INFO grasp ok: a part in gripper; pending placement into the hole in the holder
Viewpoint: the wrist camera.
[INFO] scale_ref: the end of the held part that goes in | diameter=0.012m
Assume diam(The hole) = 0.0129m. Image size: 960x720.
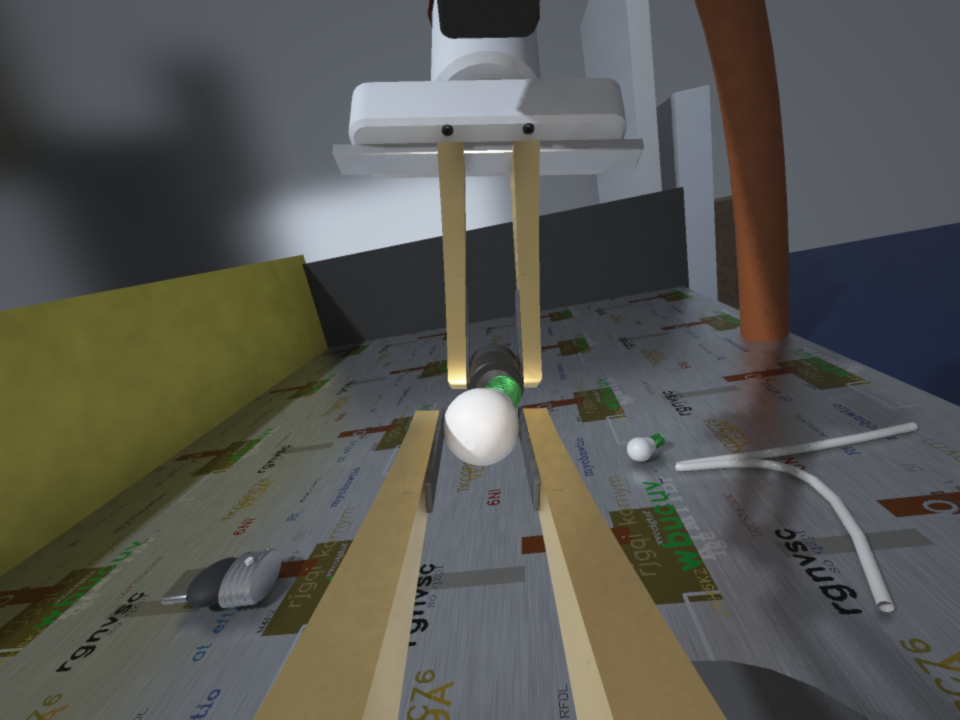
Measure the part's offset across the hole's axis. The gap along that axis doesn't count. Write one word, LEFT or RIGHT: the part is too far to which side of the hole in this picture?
RIGHT
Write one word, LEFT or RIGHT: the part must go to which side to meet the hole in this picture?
LEFT
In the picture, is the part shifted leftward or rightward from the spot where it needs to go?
It's shifted rightward.
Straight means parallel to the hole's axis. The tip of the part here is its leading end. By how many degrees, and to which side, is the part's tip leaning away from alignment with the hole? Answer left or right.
18 degrees, right
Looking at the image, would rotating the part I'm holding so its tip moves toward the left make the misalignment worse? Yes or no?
No
